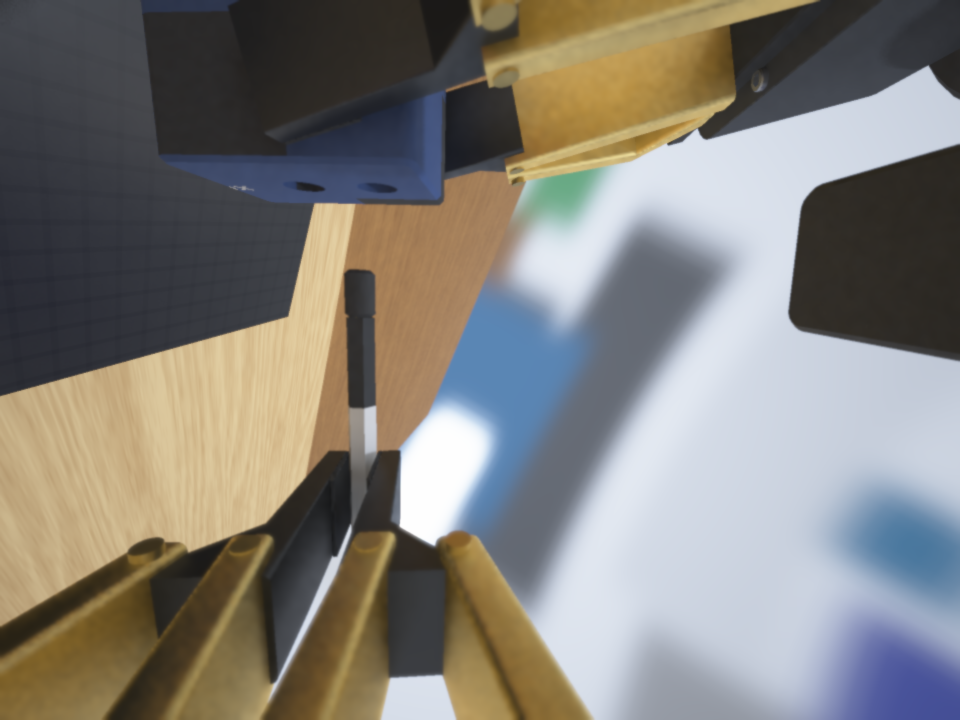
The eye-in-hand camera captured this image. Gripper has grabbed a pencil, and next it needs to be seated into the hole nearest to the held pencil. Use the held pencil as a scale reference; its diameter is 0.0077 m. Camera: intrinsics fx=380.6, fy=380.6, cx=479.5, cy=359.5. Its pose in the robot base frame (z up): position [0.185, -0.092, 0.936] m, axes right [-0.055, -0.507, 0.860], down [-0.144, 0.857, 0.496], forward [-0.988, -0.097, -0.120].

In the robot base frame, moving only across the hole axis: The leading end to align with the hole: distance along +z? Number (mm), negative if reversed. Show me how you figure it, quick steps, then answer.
Move right ≈ 4.7 mm, along [-0.32, -0.53, 0.78]
Move farther from the camera ≈ -0.8 mm, along [-0.89, -0.11, -0.44]
z: 4.7 × 0.78 + -0.8 × -0.44 = 4.0 mm
So: 4.0
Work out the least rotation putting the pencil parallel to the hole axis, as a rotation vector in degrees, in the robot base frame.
[-1, -1, 2]
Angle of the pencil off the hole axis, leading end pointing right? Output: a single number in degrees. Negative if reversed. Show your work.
Leading end at [359, 270]
50 mm back along its center line: [362, 456]
If it were straight, that would be at [364, 453]
The difference has a component of 1.2 px left
At about 3.79 px/mm, that's 1.2 / 3.79 = 0.3 mm
Its rear end leans asin(0.3 / 50) = 0° that way
So: 0
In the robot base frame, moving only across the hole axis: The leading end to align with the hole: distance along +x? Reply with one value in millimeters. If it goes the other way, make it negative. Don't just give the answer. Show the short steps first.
Move right ≈ 4.7 mm, along [-0.32, -0.53, 0.78]
Move farther from the camera ≈ -0.8 mm, along [-0.89, -0.11, -0.44]
x: 4.7 × -0.32 + -0.8 × -0.89 = -0.8 mm
So: -0.8
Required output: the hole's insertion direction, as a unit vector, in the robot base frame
[0.32, -0.84, -0.44]
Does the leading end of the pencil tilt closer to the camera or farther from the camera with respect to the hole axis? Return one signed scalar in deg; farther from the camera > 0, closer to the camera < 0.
3
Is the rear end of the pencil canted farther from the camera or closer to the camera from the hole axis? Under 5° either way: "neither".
neither
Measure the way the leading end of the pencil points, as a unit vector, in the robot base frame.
[0.28, -0.85, -0.45]
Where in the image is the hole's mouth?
[377, 188]
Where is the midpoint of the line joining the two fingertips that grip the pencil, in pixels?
[365, 484]
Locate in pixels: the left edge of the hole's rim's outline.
[356, 186]
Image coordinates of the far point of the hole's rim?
[376, 192]
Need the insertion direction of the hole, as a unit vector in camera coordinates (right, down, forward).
[0.03, -0.98, -0.19]
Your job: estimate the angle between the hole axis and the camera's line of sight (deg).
77
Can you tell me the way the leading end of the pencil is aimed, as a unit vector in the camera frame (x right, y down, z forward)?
[0.03, -0.99, -0.14]
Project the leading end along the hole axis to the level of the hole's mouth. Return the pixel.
[357, 187]
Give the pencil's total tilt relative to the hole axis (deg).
3
